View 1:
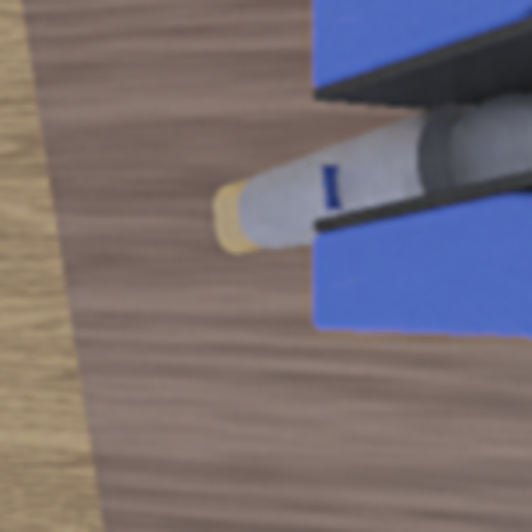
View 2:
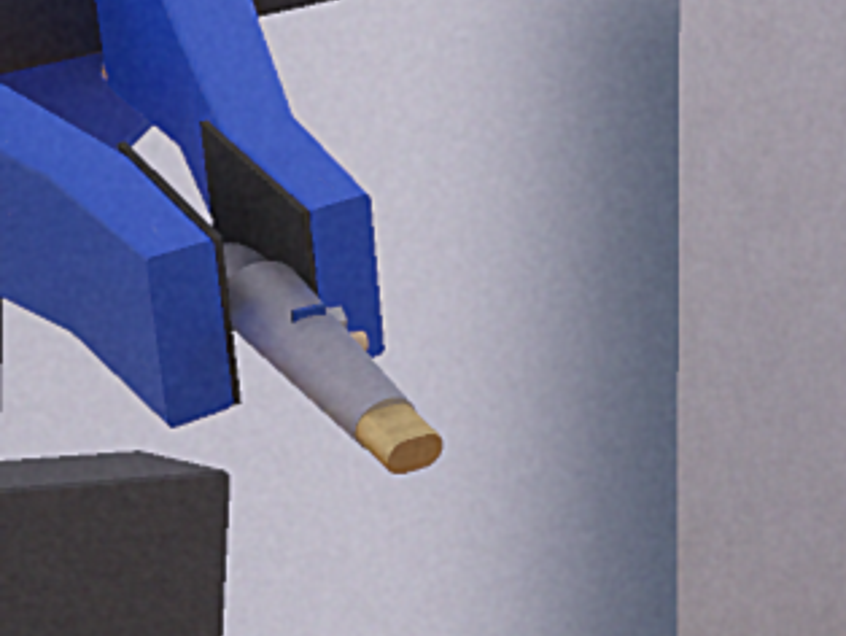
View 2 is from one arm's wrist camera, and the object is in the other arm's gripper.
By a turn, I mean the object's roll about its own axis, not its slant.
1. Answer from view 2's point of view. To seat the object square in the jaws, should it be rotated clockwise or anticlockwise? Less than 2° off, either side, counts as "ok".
anticlockwise
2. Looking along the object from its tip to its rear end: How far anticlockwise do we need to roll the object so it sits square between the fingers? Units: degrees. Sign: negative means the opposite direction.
6
